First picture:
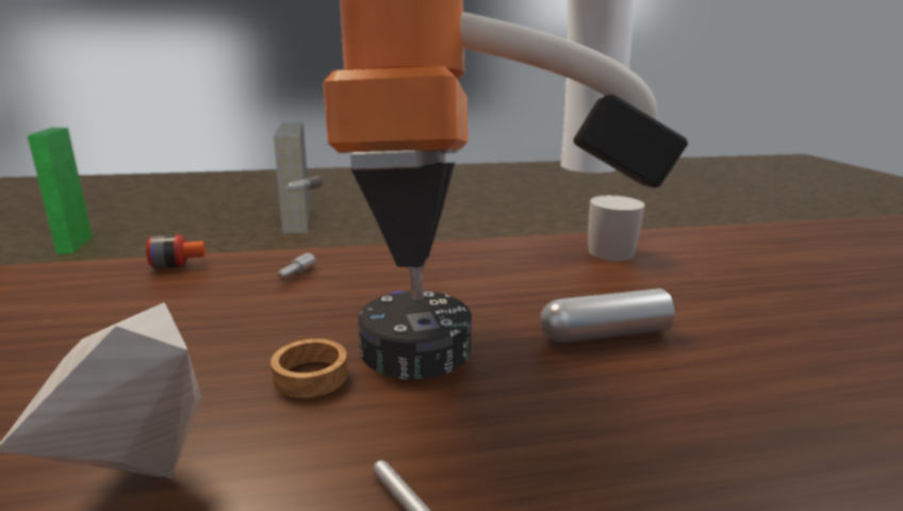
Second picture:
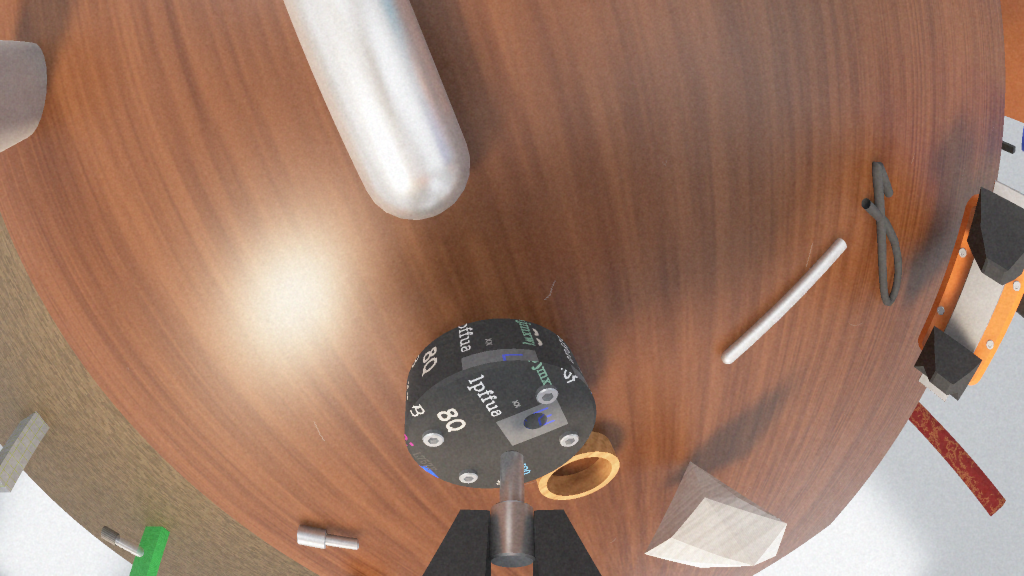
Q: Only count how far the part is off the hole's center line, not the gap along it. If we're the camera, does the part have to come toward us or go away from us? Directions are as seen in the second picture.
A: toward us
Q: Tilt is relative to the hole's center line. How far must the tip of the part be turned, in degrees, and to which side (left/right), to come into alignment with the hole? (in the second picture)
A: 10 degrees, left
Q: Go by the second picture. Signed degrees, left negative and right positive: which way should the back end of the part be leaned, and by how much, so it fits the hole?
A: +10°
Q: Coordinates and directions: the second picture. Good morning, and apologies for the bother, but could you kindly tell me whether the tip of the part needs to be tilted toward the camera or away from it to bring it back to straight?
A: Away
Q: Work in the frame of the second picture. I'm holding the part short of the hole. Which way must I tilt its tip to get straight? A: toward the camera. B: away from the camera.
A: B
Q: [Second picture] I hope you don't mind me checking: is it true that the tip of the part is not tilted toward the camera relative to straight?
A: No
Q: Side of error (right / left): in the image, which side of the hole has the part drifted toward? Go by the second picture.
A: Left
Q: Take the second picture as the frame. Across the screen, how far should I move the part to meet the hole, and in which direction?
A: 8.2 mm to the right
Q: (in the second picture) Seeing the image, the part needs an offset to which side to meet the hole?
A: The right
